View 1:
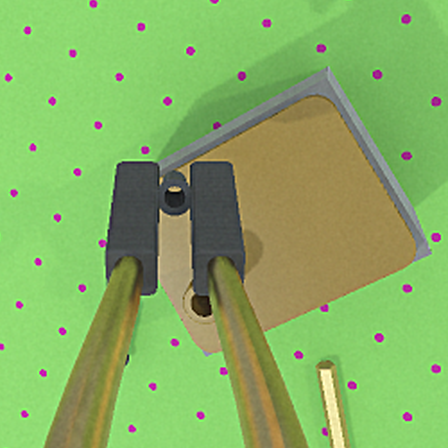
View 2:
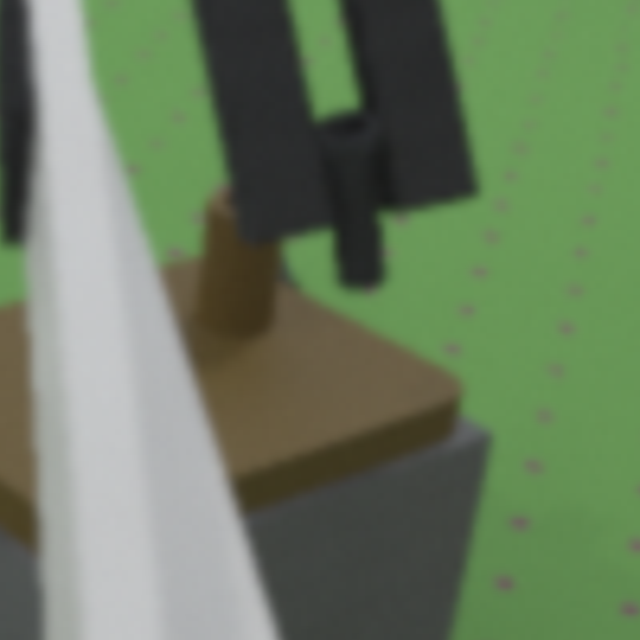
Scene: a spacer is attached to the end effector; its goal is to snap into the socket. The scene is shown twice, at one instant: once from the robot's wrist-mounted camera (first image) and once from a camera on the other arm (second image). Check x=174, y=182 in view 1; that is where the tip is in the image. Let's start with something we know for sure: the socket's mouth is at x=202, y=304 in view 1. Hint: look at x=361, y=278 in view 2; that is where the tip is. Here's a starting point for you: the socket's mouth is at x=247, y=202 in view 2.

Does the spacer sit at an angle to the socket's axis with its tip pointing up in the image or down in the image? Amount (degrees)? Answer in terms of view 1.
down, 5.0°
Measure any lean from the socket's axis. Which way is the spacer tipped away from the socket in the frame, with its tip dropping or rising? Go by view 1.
dropping
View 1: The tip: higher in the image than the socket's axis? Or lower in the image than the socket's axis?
higher
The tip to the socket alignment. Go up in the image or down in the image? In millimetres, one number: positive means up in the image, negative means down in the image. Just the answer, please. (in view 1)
-34.3
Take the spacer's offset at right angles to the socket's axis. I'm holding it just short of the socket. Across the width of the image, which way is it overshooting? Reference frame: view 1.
To the left.
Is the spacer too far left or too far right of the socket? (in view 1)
left
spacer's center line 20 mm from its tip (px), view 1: x=174, y=196
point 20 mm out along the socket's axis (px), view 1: x=186, y=339
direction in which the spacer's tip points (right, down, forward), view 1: [0.02, 0.01, 1.00]
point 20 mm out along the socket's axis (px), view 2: x=263, y=64
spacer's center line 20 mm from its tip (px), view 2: x=347, y=134
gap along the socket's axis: 4.2 mm
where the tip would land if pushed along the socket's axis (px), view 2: x=356, y=309
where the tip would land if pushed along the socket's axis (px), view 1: x=178, y=178
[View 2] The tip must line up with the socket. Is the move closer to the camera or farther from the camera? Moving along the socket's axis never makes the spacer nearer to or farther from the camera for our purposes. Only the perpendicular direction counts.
farther
